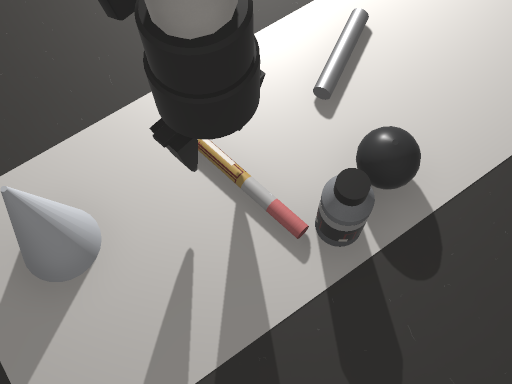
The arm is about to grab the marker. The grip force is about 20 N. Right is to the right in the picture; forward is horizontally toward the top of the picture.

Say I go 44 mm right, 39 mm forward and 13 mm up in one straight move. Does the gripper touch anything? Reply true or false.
false
